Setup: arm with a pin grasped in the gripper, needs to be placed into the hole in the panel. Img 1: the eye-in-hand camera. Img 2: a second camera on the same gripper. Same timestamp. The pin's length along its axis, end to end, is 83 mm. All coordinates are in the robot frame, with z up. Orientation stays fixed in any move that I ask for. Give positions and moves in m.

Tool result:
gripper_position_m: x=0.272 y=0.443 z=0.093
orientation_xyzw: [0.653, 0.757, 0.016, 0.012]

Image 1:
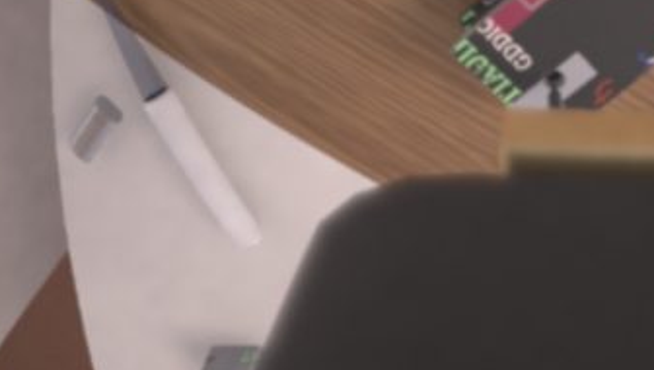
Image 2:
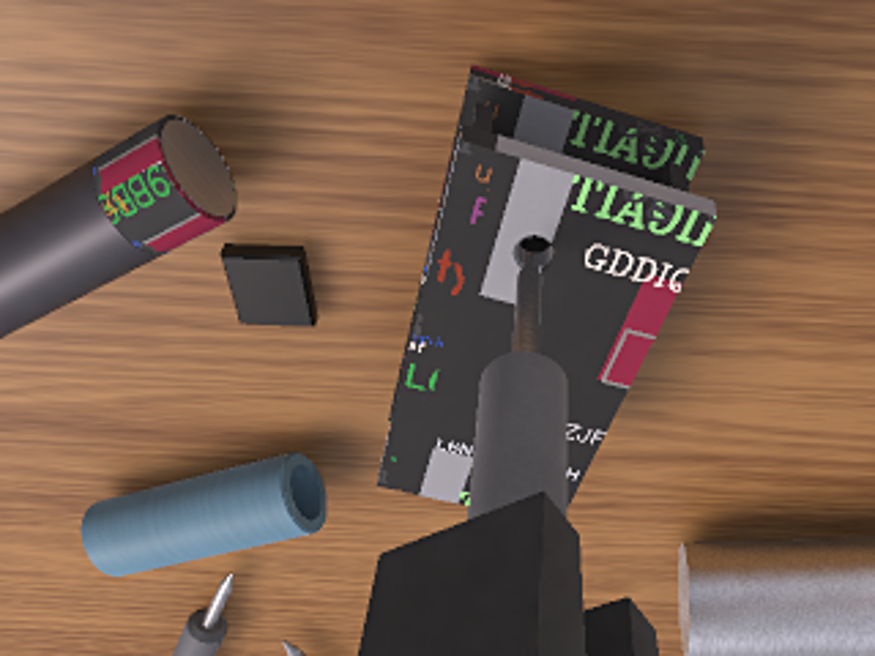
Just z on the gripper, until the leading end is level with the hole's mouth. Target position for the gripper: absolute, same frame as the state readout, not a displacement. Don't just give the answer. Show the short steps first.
Now at x=0.272 y=0.443 z=0.093
Move by x=0.000 y=0.000 z=-0.002
x: 0.272 + 0.000 = 0.272
y: 0.443 + 0.000 = 0.443
z: 0.093 - 0.002 = 0.091
=> x=0.272 y=0.443 z=0.091
